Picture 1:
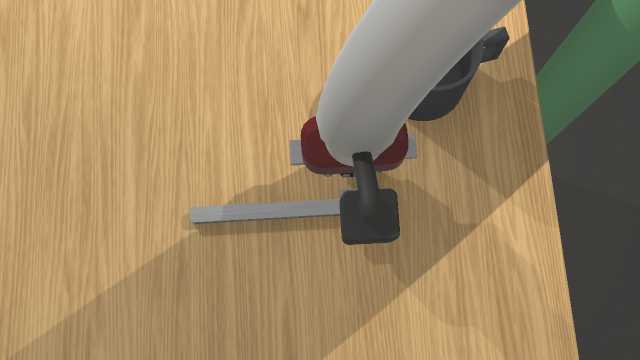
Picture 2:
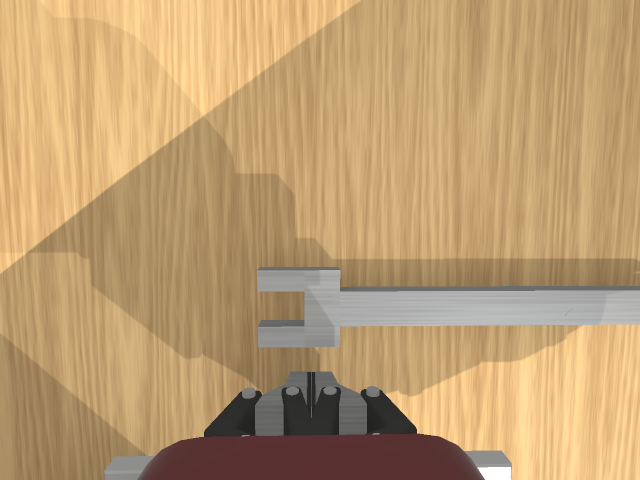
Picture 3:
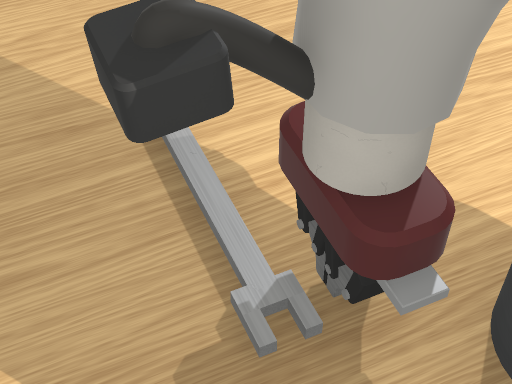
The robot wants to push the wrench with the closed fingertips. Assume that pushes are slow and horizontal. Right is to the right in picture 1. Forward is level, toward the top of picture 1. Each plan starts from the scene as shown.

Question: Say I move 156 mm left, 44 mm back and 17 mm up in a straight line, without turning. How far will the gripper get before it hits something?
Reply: All the way

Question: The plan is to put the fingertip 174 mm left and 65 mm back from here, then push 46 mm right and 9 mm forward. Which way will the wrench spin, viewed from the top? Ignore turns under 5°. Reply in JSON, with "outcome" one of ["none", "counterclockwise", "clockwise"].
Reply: {"outcome": "none"}

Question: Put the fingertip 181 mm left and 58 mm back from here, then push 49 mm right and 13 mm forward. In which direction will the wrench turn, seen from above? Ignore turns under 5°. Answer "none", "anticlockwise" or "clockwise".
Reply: none

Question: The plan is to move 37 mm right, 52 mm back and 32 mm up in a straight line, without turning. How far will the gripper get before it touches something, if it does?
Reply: All the way

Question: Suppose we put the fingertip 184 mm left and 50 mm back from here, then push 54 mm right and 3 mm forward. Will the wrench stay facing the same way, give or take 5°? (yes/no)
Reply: yes

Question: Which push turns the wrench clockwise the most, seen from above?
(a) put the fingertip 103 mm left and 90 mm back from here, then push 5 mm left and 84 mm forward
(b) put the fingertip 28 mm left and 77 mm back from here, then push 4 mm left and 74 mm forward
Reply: (a)

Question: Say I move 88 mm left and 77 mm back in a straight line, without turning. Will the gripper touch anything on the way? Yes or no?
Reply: Yes
